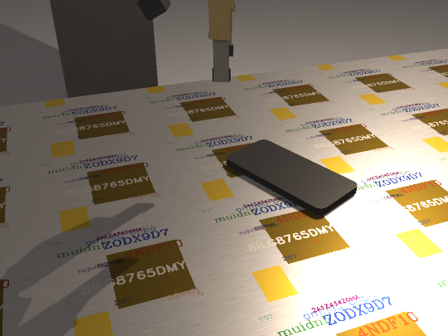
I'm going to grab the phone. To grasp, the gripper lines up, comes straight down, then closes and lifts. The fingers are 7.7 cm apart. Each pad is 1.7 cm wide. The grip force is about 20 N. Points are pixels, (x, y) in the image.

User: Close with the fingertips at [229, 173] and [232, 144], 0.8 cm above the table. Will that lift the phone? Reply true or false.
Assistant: false
